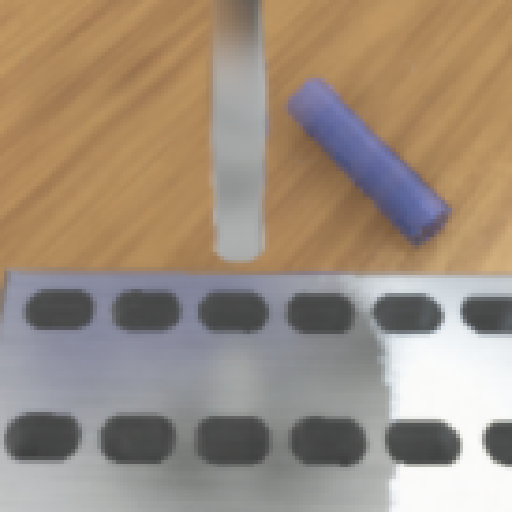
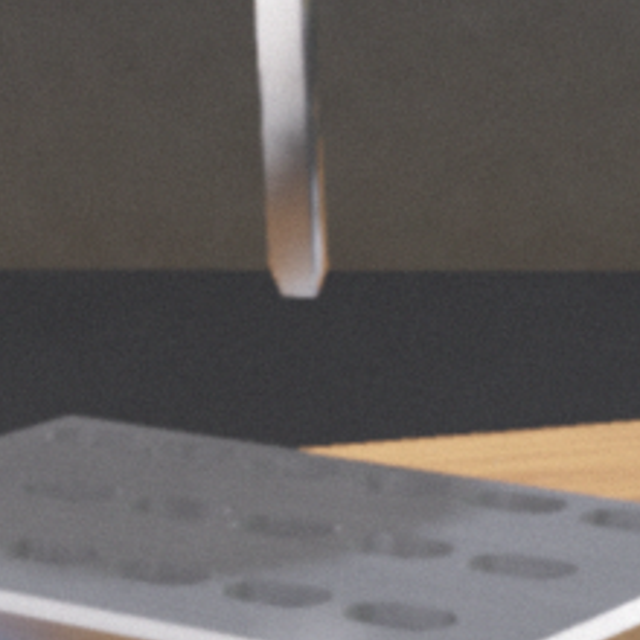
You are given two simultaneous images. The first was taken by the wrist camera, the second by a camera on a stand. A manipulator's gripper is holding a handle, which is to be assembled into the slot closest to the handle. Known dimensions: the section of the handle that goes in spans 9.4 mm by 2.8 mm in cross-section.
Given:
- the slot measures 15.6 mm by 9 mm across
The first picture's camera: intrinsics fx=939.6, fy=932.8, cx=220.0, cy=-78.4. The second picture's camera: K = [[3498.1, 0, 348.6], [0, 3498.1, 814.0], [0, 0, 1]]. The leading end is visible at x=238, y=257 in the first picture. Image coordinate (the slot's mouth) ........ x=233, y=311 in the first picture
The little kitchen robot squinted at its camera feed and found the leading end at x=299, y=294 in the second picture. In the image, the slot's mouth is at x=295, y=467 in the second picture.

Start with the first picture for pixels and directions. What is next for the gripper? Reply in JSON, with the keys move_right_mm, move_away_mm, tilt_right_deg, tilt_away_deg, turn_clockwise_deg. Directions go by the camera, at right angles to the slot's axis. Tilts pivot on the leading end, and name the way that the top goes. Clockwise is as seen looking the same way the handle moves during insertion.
{"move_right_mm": -1.1, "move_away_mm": -1.2, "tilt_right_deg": 0, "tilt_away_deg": 0, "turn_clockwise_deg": 0}
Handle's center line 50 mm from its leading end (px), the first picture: x=237, y=122
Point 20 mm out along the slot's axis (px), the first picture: x=233, y=272
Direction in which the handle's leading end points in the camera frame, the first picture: [0.02, 0.70, 0.72]
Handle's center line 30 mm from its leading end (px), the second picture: x=288, y=74
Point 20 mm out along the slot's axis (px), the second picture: x=288, y=326
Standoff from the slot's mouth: 24.3 mm
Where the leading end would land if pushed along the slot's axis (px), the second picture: x=306, y=466
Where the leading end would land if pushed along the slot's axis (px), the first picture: x=238, y=306

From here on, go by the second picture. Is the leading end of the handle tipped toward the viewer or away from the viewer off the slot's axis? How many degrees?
Toward, 0.3°
